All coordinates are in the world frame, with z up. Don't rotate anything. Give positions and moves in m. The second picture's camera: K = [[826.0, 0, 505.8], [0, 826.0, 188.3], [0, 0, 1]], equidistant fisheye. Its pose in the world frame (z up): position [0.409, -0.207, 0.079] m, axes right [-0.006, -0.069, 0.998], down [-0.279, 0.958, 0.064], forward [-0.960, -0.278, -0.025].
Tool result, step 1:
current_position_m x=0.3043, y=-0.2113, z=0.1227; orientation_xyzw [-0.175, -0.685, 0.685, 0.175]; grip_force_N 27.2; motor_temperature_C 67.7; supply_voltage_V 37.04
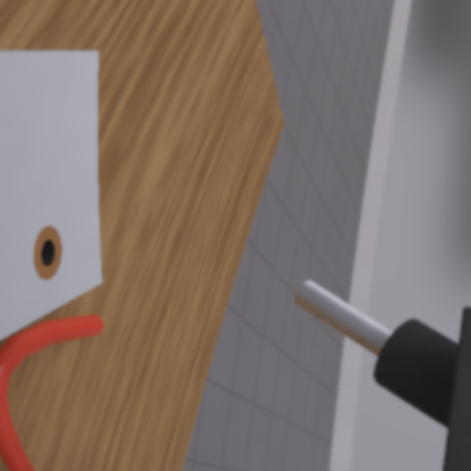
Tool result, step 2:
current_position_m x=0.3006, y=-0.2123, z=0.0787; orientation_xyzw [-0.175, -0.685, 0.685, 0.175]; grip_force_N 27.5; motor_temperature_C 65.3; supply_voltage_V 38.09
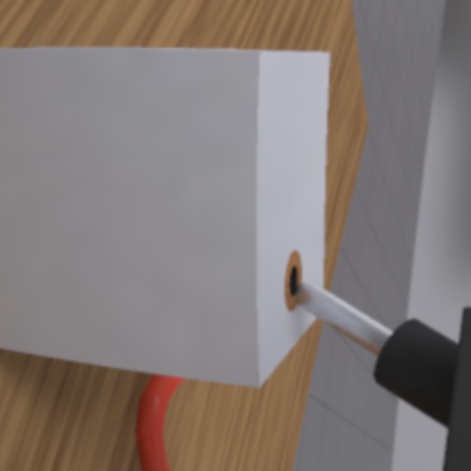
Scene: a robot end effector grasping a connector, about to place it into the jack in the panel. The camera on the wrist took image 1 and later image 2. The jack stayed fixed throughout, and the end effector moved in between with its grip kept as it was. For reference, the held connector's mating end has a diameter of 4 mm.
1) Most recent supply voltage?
38.09 V

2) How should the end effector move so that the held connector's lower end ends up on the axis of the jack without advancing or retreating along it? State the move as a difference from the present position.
x=0.0019, y=-0.0010, z=0.0000

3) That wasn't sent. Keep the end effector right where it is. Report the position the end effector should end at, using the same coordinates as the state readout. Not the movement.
x=0.3006, y=-0.2123, z=0.0787
